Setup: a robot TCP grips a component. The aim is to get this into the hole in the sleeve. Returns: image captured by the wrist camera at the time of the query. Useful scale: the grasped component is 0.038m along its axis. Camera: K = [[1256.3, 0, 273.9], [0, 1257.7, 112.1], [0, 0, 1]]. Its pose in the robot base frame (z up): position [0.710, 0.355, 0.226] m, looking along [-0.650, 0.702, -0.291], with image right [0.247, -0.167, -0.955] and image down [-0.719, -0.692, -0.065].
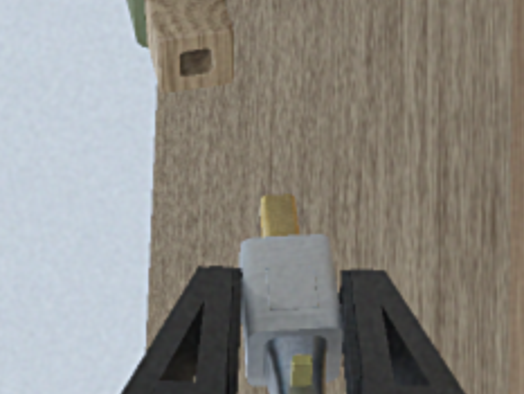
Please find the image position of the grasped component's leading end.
[277, 204]
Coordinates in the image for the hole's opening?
[196, 63]
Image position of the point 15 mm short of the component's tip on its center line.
[288, 301]
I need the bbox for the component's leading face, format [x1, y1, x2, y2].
[259, 193, 295, 216]
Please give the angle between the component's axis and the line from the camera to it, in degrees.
51.3
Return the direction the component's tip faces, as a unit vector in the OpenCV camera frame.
[-0.09, -0.73, 0.68]
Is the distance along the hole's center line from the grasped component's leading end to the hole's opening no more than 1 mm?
no
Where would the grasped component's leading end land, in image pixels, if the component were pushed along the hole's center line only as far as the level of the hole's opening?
[233, 66]
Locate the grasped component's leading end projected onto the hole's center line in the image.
[237, 202]
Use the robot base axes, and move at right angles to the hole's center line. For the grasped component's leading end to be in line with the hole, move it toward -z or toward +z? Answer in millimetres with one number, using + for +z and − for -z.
5.6
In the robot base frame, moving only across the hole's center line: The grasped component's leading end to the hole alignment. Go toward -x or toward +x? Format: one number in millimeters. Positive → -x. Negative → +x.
-0.5
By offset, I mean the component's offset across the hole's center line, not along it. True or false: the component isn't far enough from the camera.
False
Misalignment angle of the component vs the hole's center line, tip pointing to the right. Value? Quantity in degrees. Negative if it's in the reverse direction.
8.8
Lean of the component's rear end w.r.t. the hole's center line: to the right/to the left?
left
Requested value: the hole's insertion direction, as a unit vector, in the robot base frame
[0.00, 1.00, 0.07]
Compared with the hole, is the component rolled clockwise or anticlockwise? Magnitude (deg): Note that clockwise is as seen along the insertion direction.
0.0°
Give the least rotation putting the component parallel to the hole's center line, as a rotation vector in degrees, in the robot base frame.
[8, 0, 3]
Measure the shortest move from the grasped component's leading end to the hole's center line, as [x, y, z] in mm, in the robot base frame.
[0.5, -0.4, 5.6]
